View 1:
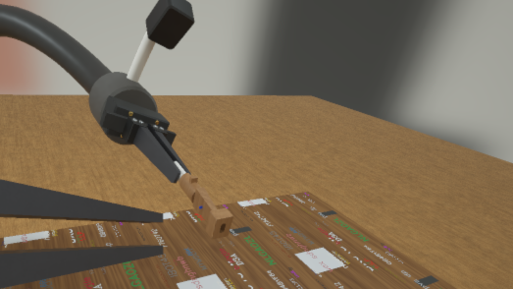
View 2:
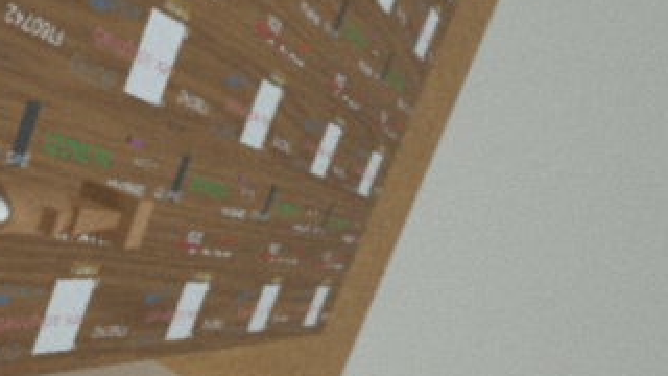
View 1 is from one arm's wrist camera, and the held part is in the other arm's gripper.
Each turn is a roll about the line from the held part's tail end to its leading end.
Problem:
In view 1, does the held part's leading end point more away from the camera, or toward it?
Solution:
toward
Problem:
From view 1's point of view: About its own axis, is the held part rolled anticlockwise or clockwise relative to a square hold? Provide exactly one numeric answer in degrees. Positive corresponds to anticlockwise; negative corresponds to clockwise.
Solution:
+19.7
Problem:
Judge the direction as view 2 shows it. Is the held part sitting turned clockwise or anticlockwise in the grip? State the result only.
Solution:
clockwise
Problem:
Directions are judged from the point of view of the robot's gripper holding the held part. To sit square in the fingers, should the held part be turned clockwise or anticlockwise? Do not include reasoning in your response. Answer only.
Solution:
anticlockwise
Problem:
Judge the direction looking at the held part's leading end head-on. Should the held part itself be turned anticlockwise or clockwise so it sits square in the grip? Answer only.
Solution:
clockwise
